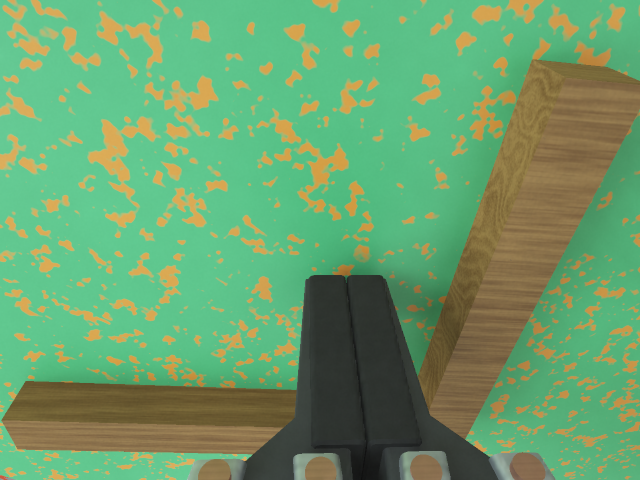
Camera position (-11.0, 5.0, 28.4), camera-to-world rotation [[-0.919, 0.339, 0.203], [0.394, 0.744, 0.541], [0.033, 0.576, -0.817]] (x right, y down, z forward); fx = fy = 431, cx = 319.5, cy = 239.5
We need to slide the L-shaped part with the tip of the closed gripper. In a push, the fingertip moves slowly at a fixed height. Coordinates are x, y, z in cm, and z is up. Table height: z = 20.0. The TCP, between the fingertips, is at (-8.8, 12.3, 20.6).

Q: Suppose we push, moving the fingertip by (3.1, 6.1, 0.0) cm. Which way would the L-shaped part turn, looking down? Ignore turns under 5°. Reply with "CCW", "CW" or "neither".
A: neither

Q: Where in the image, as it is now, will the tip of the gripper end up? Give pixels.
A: (325, 455)

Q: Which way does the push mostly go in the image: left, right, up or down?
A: down

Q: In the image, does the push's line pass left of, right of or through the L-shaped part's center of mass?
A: Through it
